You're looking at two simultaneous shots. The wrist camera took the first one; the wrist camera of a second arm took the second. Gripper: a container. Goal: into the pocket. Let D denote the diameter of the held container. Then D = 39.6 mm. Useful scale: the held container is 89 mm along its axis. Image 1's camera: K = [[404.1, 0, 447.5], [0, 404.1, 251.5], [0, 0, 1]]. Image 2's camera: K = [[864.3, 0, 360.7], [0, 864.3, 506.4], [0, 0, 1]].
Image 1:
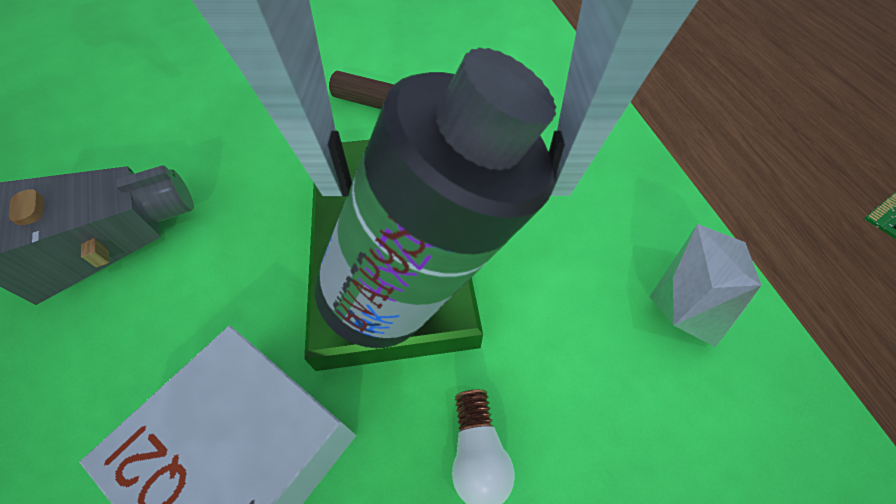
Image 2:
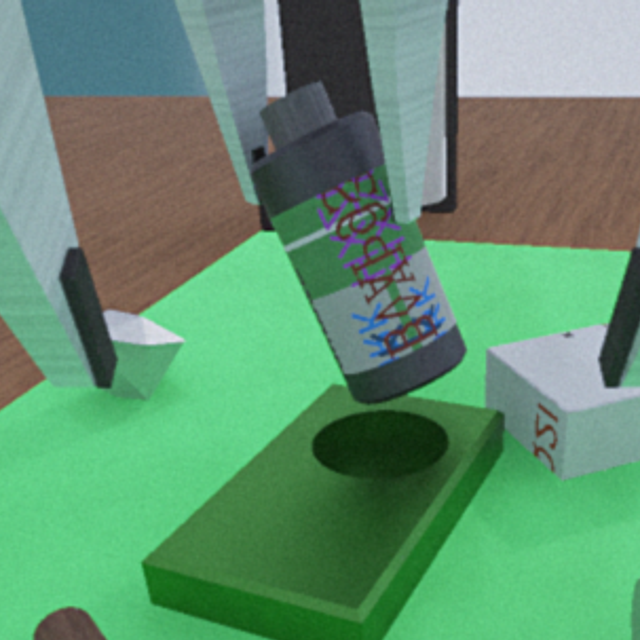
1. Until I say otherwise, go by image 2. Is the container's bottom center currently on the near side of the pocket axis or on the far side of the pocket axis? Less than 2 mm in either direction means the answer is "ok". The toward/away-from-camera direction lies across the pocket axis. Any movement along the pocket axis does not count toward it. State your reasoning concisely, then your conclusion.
Image 2: bottom at (412, 379), pocket at (380, 442)
Image 1: bottom at (372, 294), pocket at (381, 263)
Let g be the gap along the axis, d the offset away from image 2's camera, and s the offset to the right in image 2
s ≈ 10.7 mm
In image 2 it looks 19.5 mm out along the axis: 0.87 g + 0.5 d - 0.01 s = 19.5
In image 1 it looks -9.7 mm out along the axis: 0.54 g - 0.81 d - 0.22 s = -9.7
Solving: g = 12.5 mm, d = 17.4 mm
So: far side
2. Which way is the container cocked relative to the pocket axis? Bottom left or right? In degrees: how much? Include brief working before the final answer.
Bottom at (412, 379)
50 mm back along its center line: (347, 229)
If it were straight, that would be at (408, 220)
The difference has a component of 62.3 px left
At about 3.4 px/mm, that's 62.3 / 3.4 = 18.3 mm
Its rear end leans asin(18.3 / 50) = 21° that way, so its bottom points right
So: 21° right
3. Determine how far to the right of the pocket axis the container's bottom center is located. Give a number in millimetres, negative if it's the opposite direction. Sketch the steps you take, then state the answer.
Bottom at (412, 379), pocket at (380, 442)
Gap along the axis ≈ 12.6 mm
Pushed straight in, it lands at (412, 414)
Its miss has a component of 33.7 px right
Scale that way ≈ 3.14 px/mm
Offset = 33.7 / 3.14 = 10.7 mm
So: 10.7
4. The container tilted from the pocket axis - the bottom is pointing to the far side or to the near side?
near side
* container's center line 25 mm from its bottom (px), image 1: (395, 259)
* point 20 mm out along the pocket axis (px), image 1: (374, 234)
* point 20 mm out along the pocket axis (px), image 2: (377, 383)
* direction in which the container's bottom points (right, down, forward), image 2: [0.41, 0.86, 0.31]
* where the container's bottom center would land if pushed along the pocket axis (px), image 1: (377, 310)
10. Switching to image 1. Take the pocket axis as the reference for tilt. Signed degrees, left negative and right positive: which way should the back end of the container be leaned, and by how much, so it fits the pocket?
-24°
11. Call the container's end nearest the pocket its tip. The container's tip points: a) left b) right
a
